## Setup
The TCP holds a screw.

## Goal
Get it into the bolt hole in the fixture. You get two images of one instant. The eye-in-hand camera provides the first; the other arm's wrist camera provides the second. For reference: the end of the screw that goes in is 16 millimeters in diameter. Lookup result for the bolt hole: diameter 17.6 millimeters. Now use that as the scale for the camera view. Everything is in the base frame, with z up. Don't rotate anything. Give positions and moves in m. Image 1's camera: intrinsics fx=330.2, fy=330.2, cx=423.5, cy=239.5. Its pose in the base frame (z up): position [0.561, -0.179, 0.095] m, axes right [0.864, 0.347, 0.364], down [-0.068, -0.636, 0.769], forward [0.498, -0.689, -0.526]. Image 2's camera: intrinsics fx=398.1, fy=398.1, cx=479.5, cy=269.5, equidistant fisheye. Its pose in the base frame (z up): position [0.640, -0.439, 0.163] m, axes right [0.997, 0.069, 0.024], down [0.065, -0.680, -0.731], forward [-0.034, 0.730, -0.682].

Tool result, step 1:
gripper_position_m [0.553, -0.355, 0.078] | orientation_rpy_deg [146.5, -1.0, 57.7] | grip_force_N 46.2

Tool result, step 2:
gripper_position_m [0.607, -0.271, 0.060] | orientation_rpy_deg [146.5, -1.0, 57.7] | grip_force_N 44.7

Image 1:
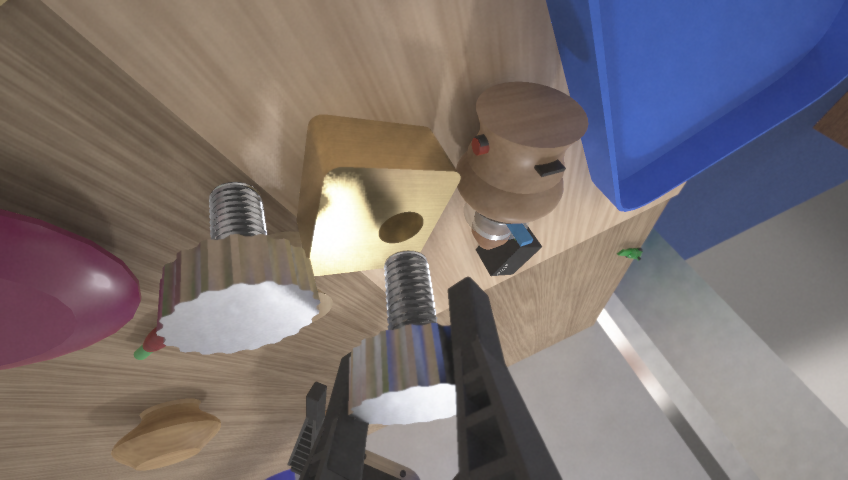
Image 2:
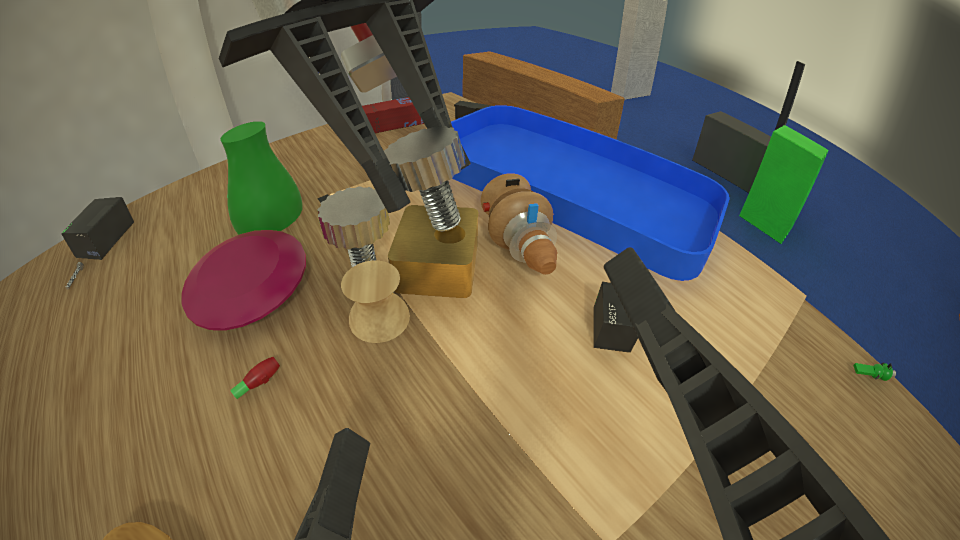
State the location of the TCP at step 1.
[0.553, -0.355, 0.078]

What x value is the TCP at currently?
0.607 m

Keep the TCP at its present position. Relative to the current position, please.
[0.000, 0.000, 0.000]

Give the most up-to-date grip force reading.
44.7 N
